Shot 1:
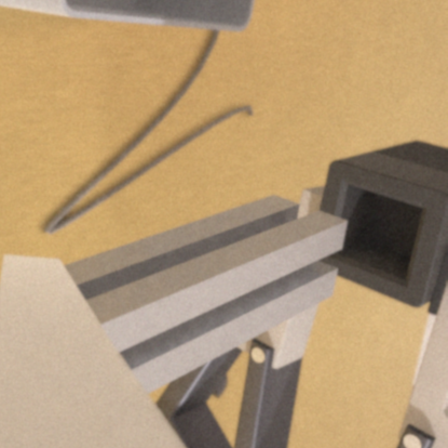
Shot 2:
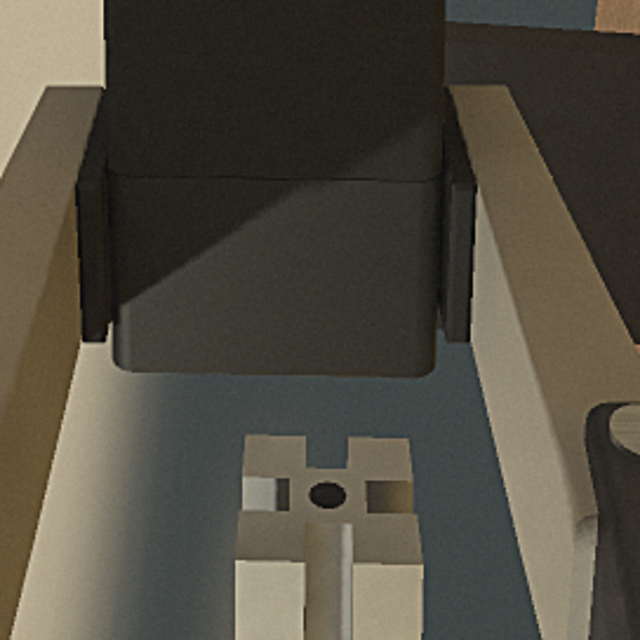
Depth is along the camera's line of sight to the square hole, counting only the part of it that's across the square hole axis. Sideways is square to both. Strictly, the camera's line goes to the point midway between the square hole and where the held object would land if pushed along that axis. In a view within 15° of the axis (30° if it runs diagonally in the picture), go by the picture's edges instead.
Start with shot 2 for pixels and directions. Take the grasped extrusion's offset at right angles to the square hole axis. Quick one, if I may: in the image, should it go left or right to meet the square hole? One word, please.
left

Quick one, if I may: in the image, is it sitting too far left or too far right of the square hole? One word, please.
right

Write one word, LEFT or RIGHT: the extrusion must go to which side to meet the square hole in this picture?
LEFT

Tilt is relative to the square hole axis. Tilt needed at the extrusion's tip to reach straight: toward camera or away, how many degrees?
Toward, 2°

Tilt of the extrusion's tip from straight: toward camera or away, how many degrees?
Away, 2°
